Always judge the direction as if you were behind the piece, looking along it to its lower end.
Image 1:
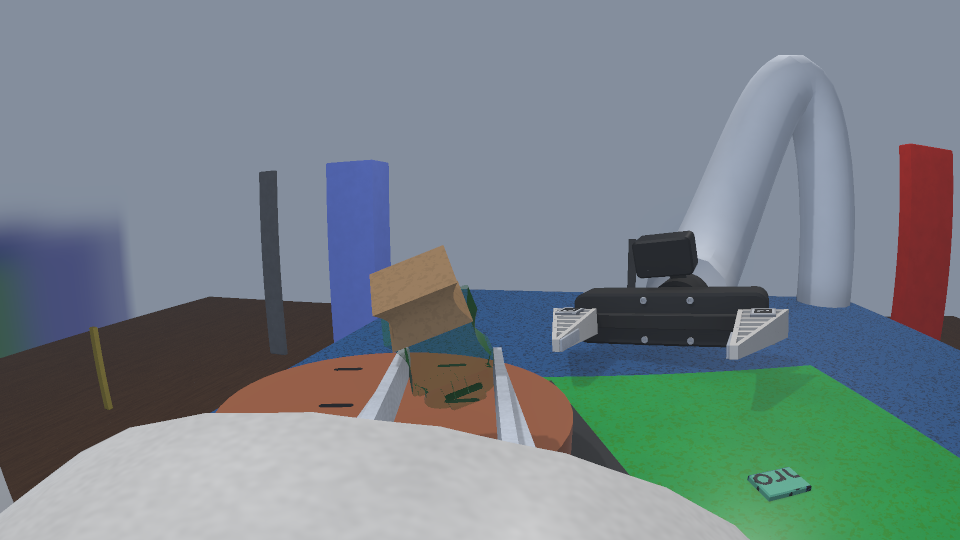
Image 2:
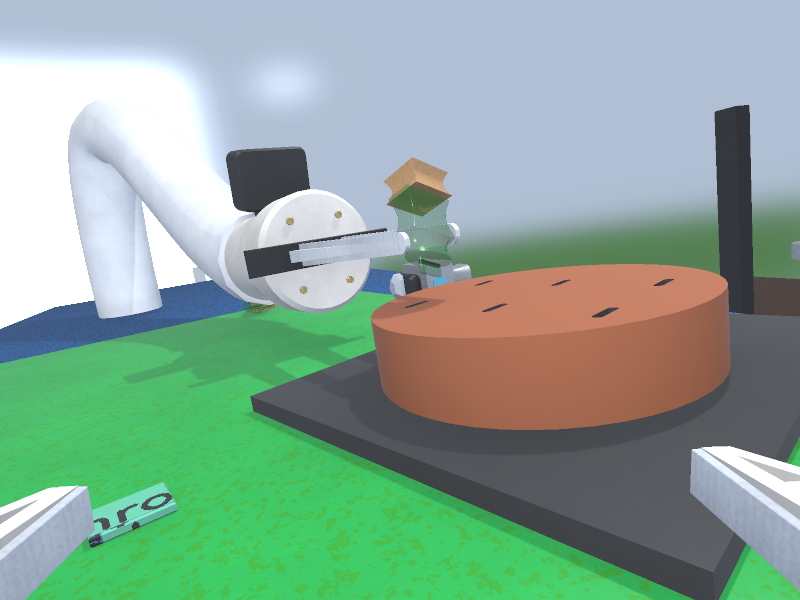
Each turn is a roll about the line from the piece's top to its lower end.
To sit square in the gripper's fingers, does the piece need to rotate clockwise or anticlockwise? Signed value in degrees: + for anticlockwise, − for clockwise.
-13.5
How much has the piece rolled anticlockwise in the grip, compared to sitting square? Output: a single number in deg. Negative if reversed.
13.5
